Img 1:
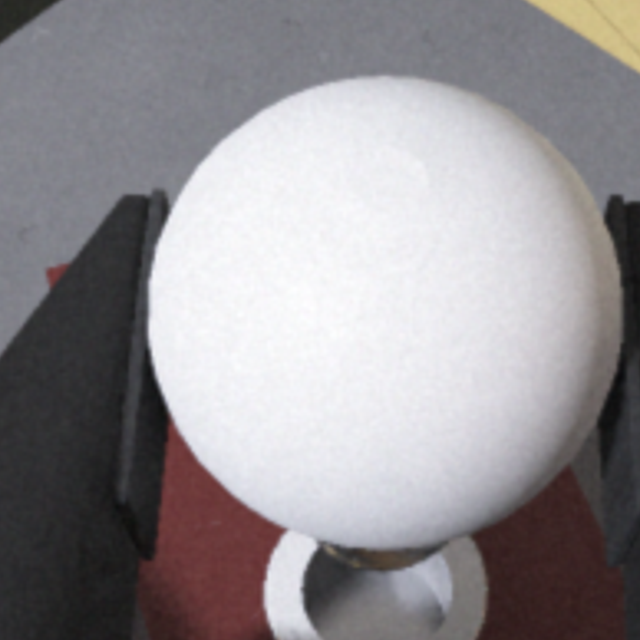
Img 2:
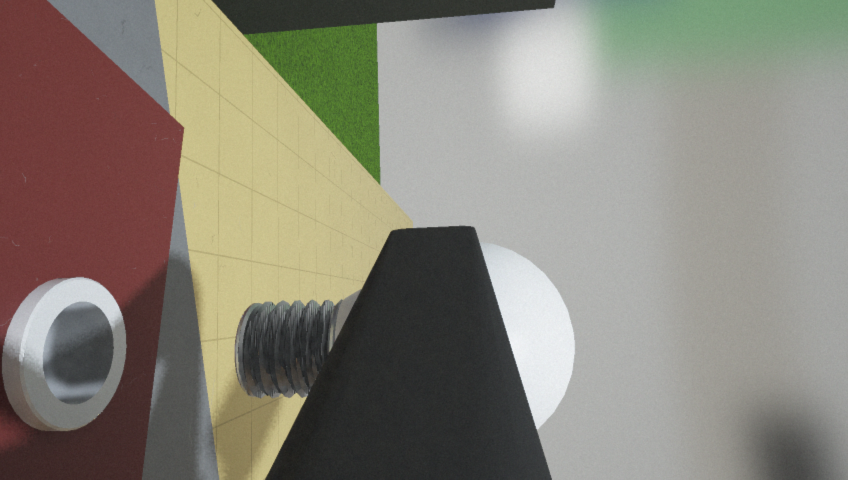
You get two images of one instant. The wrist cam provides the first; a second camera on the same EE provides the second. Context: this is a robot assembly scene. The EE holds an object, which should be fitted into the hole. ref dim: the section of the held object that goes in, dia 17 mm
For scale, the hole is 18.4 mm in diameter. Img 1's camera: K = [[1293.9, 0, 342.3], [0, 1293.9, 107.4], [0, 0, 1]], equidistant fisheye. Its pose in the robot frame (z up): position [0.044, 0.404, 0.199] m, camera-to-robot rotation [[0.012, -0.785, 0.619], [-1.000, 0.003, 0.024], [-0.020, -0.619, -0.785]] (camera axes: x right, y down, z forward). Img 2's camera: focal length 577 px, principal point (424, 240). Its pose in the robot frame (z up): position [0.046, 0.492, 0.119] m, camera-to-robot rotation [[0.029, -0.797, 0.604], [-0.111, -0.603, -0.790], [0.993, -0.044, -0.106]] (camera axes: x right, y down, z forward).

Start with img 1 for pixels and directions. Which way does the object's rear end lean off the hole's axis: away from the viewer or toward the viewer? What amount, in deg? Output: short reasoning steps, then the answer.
Leading end at (382, 496)
50 mm back along its center line: (387, 224)
If it were straight, that would be at (387, 224)
The difference has a component of 0.0 px away from the viewer
At about 12.61 px/mm, that's 0.0 / 12.61 = 0.0 mm
Its rear end leans asin(0.0 / 50) = 0° that way
=> 0 degrees

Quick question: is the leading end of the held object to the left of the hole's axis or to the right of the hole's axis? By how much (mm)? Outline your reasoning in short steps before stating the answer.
Leading end at (382, 496), hole at (376, 589)
Gap along the axis ≈ 32.4 mm
Pushed straight in, it lands at (380, 589)
Its miss has a component of 4.2 px to the right
Scale that way ≈ 8.2 px/mm
Offset = 4.2 / 8.2 = 0.5 mm
=> right, 0.5 mm
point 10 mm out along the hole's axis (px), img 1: (376, 564)
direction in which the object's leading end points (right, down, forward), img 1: [0.02, 0.62, 0.79]
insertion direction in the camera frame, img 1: [0.02, 0.62, 0.79]
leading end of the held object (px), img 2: (253, 349)
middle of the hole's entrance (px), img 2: (81, 352)
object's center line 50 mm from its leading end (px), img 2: (540, 342)
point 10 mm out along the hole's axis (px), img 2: (132, 350)
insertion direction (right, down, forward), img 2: [-0.99, 0.04, 0.11]
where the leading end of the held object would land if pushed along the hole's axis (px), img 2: (82, 353)
